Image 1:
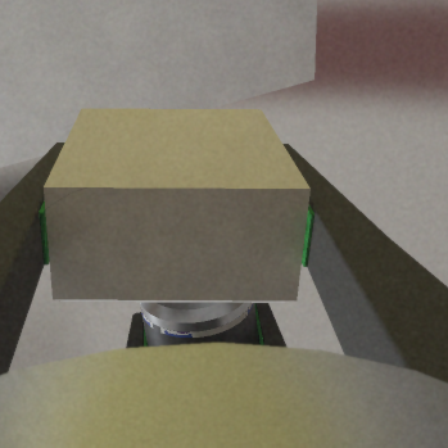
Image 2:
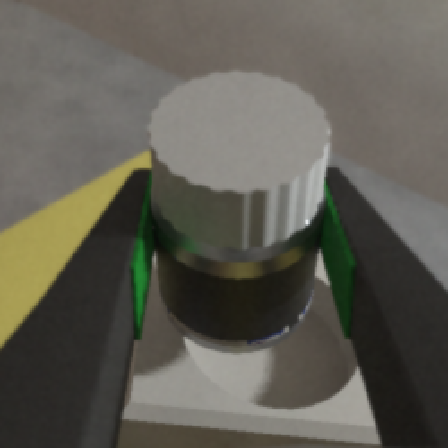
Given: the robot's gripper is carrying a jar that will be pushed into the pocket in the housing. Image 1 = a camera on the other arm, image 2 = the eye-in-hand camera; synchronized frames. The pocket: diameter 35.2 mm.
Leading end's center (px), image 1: [193, 280]
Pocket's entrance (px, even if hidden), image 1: [159, 249]
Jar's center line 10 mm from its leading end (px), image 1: [199, 315]
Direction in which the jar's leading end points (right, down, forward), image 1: [-0.15, -0.95, -0.27]
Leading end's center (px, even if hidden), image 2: [235, 292]
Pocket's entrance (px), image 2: [271, 326]
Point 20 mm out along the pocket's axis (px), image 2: [294, 256]
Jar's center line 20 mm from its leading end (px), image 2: [237, 221]
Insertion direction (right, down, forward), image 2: [-0.15, 0.76, 0.63]
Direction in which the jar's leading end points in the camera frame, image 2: [0.01, 0.72, 0.70]
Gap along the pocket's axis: 9 mm
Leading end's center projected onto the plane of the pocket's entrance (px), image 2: [228, 321]
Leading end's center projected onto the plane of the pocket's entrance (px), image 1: [194, 250]
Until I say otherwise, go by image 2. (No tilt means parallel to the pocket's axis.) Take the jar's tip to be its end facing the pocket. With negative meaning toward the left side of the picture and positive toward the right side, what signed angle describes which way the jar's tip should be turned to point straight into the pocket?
-8°
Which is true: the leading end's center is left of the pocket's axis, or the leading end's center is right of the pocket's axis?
Left
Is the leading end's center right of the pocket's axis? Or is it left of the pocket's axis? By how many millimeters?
Left, 8 mm
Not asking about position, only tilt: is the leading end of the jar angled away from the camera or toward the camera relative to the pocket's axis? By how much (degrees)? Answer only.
Away, 7 deg
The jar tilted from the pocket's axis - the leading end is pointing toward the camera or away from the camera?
Away
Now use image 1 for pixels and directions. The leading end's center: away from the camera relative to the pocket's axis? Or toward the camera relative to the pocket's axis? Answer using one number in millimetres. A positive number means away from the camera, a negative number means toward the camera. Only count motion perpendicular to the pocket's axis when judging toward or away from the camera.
0
